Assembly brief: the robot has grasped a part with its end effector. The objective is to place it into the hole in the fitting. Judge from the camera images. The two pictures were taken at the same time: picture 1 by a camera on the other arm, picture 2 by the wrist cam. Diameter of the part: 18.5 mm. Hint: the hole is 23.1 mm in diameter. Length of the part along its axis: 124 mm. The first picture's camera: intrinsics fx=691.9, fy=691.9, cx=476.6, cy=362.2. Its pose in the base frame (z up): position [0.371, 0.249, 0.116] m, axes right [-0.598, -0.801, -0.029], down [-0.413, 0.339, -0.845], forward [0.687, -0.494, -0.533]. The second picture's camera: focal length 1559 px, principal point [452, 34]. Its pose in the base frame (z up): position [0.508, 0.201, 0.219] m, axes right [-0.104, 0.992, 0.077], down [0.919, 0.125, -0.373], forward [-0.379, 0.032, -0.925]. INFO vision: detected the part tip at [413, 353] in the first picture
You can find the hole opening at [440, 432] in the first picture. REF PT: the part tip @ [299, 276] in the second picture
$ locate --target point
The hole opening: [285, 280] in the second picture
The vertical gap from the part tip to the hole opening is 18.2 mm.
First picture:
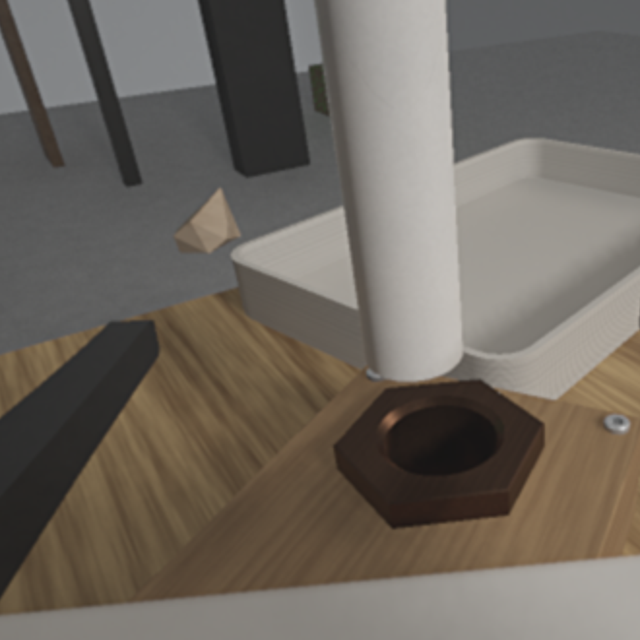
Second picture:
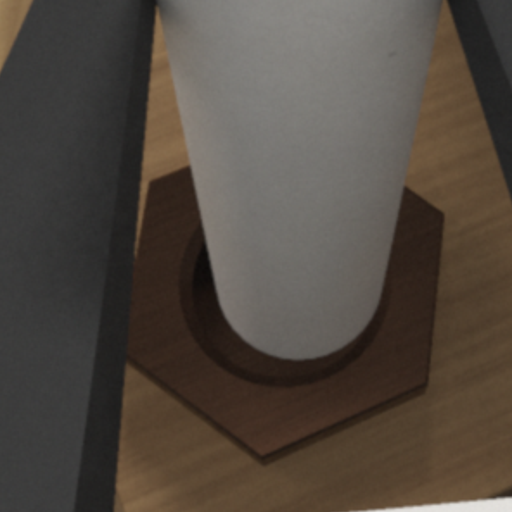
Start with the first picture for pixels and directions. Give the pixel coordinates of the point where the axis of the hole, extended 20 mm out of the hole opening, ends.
[434, 348]

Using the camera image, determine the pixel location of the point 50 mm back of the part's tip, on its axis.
[386, 72]

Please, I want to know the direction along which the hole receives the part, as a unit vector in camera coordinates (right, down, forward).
[0.03, 0.85, 0.53]

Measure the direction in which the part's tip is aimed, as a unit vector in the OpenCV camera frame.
[0.03, 0.84, 0.55]

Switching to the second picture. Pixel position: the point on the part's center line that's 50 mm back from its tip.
[300, 130]

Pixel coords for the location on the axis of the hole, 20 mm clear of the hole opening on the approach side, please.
[282, 239]

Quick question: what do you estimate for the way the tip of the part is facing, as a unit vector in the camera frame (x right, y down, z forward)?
[-0.09, 0.38, 0.92]

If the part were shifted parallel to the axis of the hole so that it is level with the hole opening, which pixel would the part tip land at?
[301, 310]

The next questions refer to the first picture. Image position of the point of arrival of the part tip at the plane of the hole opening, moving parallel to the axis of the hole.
[420, 429]

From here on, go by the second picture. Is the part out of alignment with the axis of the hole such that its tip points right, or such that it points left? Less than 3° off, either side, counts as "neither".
neither

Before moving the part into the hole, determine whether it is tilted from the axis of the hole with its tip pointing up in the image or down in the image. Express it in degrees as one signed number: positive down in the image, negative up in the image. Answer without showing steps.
1

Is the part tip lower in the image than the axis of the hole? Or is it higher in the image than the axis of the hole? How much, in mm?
lower, 4 mm

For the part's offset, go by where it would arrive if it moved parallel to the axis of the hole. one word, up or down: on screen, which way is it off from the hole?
down

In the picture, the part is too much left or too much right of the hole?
Too much right

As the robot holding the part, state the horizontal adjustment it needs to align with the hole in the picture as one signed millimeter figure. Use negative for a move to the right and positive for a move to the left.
+2 mm

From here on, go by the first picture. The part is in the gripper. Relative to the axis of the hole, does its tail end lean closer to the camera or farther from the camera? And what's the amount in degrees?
closer, 1°

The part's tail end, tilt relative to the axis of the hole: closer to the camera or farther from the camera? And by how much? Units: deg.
closer, 1°

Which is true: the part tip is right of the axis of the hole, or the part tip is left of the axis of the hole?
left

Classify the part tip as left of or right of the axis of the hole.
left
